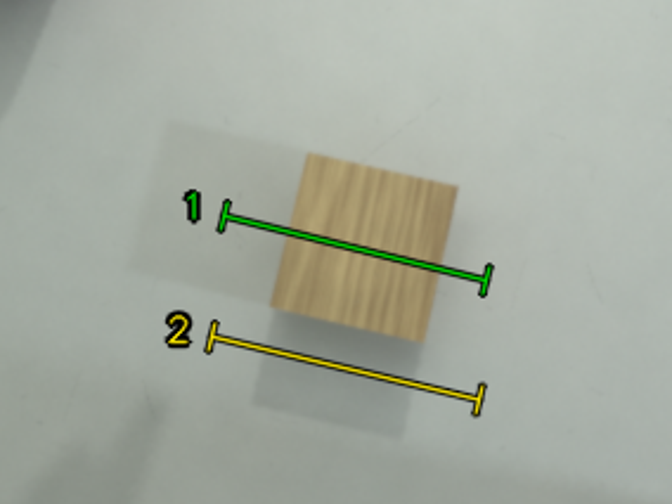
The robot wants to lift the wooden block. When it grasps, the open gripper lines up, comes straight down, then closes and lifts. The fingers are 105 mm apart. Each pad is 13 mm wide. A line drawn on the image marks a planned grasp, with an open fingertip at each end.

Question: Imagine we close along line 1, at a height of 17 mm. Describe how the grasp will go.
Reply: It's held firmly, and lifts cleanly.
